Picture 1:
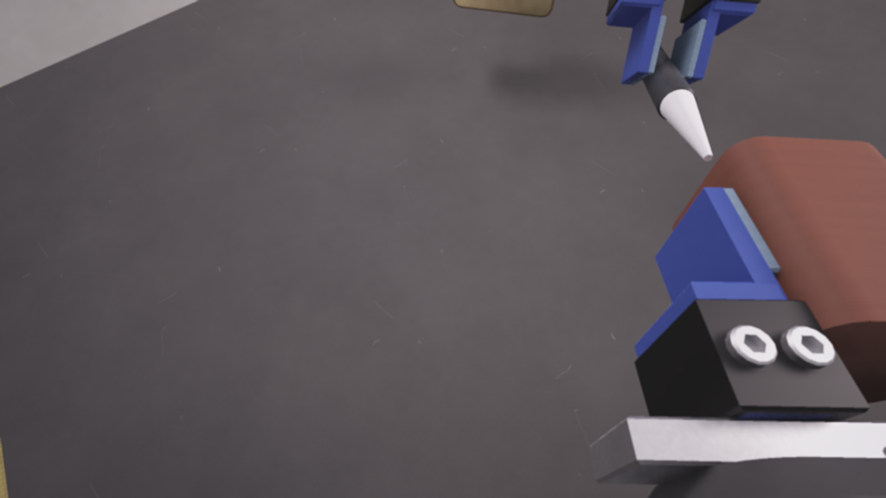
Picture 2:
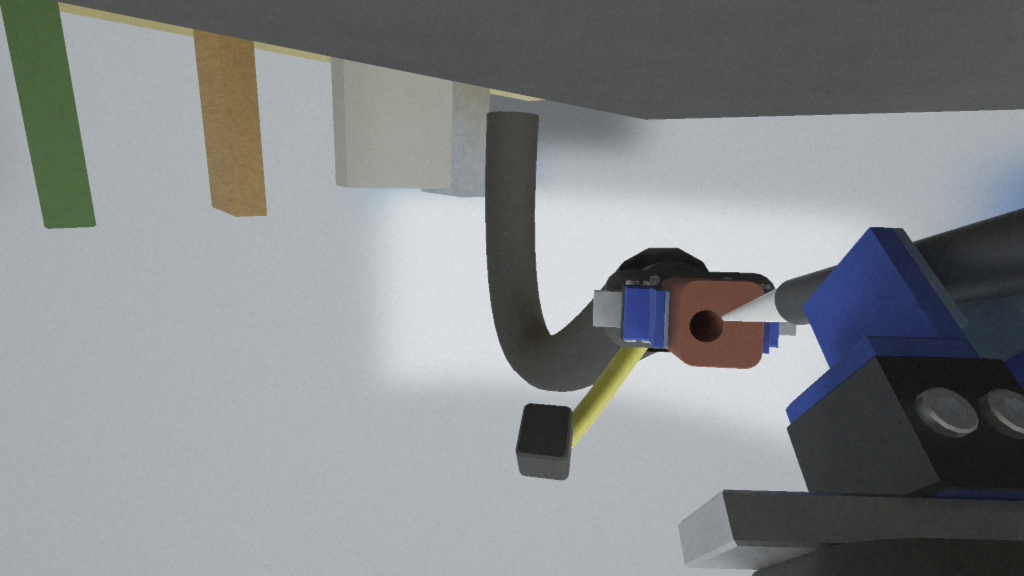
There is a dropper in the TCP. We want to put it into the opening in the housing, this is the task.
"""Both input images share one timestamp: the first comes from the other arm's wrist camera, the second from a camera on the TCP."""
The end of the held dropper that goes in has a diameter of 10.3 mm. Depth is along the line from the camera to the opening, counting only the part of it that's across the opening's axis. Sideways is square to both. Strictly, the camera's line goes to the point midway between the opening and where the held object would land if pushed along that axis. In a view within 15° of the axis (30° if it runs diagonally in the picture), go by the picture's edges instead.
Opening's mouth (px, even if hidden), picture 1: (739, 190)
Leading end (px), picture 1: (708, 157)
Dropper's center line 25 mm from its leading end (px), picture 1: (686, 121)
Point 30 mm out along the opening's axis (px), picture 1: (700, 115)
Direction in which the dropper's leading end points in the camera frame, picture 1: [-0.21, 0.63, -0.75]
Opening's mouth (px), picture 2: (706, 326)
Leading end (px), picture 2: (725, 317)
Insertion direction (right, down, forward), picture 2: [0.12, -0.03, 0.99]
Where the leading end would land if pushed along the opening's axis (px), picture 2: (709, 313)
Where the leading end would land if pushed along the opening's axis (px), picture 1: (730, 205)
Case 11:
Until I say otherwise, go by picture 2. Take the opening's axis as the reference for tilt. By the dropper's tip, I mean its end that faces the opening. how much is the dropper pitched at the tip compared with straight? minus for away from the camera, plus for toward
+3.5°
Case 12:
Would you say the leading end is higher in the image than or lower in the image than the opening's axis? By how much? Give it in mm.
5.0 mm higher
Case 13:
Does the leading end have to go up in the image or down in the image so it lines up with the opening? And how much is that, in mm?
5.0 mm down
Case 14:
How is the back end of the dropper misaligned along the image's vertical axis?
Tilted up
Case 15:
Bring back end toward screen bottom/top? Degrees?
Toward screen bottom, 13.5°
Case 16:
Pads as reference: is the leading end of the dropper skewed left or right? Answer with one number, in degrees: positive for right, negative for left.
-1.2
